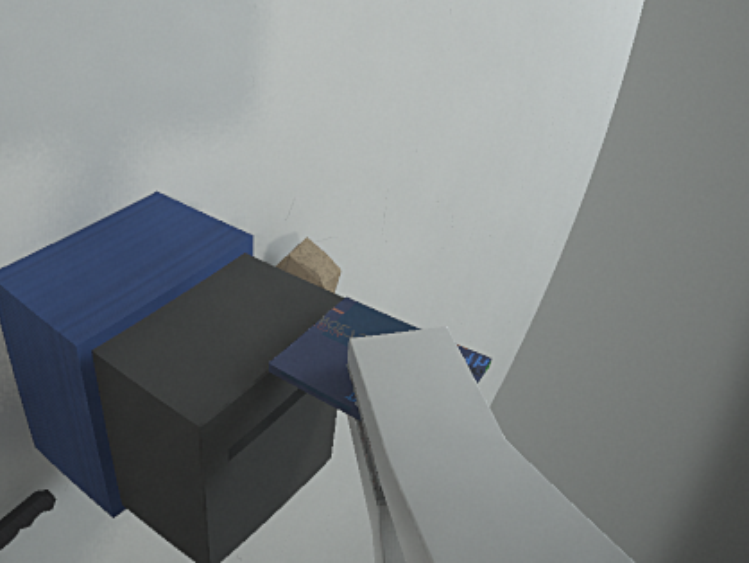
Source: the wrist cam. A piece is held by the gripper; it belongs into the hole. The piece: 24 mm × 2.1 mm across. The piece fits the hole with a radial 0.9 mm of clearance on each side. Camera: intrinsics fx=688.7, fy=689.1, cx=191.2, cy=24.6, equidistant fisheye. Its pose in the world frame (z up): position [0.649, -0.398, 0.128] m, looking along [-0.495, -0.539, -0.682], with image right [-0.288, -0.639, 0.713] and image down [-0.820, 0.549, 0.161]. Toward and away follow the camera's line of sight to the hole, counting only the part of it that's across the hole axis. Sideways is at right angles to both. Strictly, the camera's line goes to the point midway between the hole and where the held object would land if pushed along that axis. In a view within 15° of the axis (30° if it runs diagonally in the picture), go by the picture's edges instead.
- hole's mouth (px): [273, 416]
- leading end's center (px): [309, 332]
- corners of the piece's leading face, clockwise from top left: [267, 362], [345, 296], [344, 304], [267, 370]
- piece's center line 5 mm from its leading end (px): [330, 342]
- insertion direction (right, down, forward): [-0.71, -0.16, 0.68]
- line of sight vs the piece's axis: 65°
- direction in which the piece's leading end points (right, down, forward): [-0.71, -0.17, 0.68]
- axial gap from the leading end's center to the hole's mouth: 0.2 mm
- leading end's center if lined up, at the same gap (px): [274, 417]
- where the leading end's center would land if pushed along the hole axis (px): [308, 331]
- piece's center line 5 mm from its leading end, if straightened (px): [331, 342]
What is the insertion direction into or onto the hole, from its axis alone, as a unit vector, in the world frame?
[0.00, 0.00, -1.00]
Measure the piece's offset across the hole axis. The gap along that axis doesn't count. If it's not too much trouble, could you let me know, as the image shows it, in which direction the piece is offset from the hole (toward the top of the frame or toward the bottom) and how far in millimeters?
Toward the top of the frame, 17.4 mm
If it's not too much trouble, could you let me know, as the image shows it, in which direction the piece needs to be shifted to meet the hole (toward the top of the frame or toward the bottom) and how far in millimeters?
Toward the bottom of the frame, 17.4 mm
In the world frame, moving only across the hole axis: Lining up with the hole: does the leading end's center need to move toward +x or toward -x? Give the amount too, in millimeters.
11.6 mm -x
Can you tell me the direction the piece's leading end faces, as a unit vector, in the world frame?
[0.01, -0.01, -1.00]
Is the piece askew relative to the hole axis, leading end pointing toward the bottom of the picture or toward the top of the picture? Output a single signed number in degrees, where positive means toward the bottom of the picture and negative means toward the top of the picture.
-1
